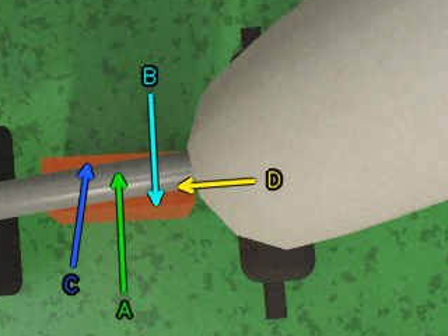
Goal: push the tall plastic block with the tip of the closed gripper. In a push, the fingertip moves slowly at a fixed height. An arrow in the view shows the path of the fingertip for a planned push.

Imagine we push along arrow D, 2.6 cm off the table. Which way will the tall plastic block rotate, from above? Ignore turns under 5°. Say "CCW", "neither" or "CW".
neither
